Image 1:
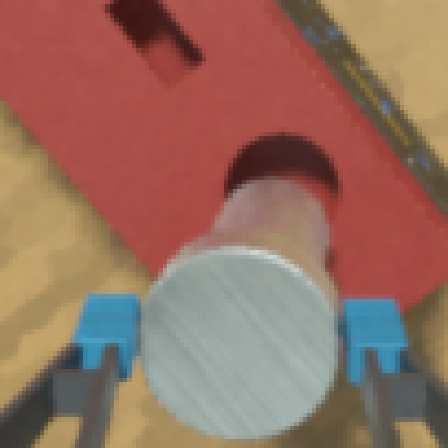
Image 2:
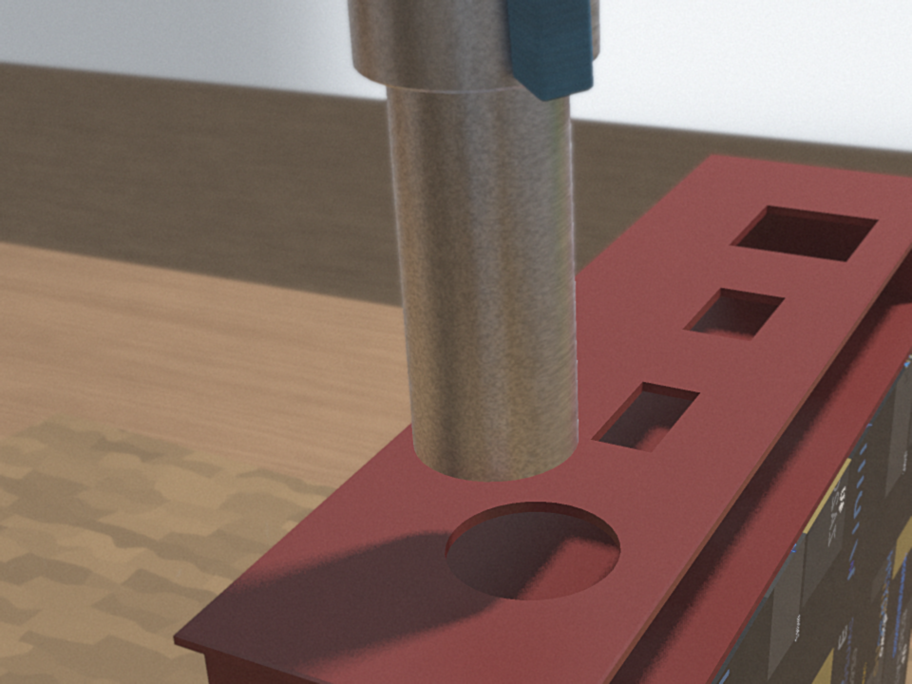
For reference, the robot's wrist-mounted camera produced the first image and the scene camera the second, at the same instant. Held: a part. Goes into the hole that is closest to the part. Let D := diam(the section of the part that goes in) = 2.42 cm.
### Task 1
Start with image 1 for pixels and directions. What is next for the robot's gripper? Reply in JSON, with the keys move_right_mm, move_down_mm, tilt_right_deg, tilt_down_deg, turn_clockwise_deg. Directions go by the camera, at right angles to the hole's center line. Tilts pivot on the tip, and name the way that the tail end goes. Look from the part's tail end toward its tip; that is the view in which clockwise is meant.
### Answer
{"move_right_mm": 0.4, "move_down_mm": -4.9, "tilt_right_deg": 0, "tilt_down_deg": 0, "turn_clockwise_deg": 0}
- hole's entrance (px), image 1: (282, 190)
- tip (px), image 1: (273, 233)
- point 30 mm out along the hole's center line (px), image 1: (271, 222)
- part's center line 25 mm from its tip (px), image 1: (262, 266)
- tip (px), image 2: (495, 438)
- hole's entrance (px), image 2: (532, 548)
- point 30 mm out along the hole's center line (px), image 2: (525, 373)
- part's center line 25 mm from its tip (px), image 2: (487, 282)
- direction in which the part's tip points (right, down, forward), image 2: [0.06, 0.90, 0.44]
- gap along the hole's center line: 0.0204 m
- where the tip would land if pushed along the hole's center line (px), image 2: (501, 555)
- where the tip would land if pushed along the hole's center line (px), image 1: (280, 211)
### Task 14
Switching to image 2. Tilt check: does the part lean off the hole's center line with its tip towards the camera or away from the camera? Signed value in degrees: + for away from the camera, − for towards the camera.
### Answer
0
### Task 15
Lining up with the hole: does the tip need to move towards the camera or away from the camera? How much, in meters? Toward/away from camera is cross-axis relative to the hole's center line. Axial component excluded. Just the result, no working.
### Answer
0.0015 m away
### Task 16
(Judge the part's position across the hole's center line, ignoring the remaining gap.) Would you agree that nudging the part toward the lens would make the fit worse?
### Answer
Yes
